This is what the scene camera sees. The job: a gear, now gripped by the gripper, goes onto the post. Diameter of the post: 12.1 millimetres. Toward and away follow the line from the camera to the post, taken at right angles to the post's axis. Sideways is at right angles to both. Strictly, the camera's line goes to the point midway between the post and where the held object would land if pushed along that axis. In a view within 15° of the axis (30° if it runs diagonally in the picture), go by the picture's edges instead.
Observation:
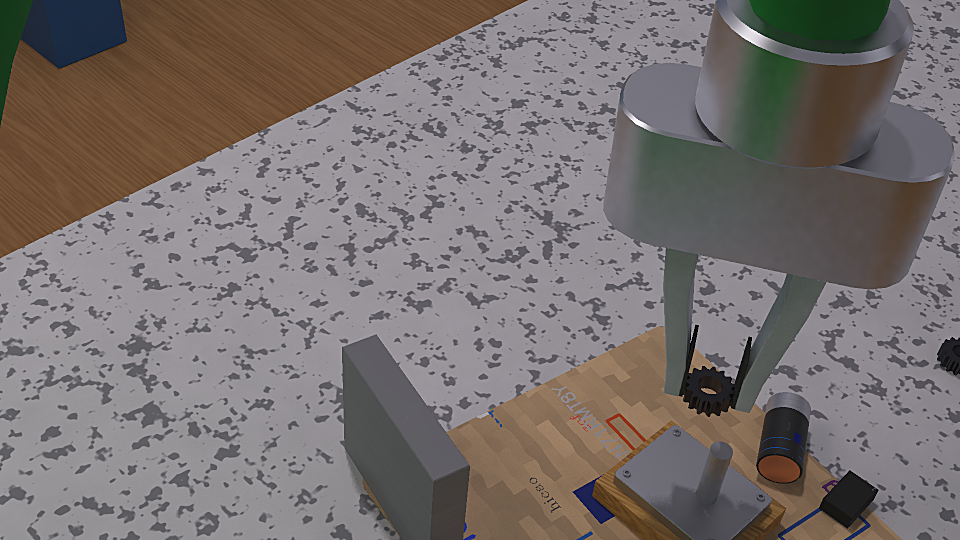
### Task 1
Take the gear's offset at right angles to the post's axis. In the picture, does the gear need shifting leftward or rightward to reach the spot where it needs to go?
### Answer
It needs shifting rightward.
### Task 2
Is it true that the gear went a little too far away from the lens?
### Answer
Yes
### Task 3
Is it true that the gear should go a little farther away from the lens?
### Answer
No
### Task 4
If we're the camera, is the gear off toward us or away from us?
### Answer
away from us
